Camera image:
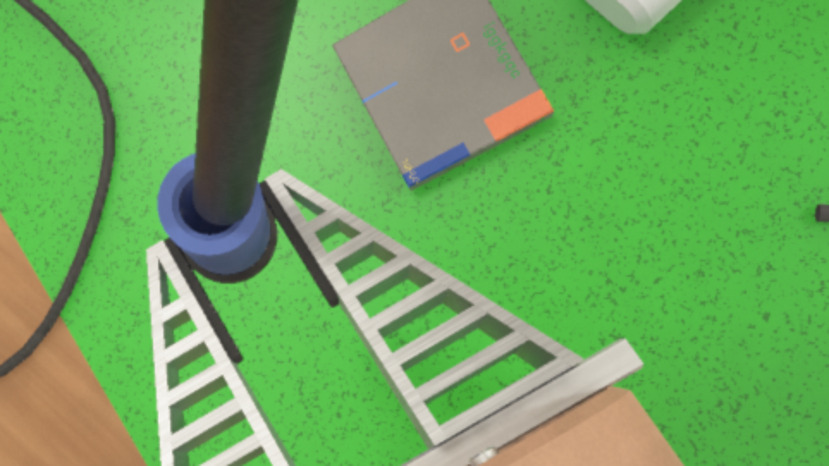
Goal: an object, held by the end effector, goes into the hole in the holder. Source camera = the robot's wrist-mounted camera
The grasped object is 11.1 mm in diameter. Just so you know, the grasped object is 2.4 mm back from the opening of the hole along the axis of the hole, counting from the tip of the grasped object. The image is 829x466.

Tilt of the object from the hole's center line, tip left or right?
Left
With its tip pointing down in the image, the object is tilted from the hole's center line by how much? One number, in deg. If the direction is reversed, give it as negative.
11.2
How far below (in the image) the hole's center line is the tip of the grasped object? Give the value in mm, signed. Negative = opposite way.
-1
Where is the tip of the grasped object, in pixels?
(222,196)
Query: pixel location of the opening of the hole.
(209,202)
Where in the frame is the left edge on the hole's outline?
(177,203)
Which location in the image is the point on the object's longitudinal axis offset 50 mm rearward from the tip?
(242,56)
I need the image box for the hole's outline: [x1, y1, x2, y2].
[178, 171, 241, 234]
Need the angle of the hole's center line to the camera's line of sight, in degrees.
11.5°
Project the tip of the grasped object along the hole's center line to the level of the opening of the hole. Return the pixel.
(224,199)
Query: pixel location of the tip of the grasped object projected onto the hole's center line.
(208,200)
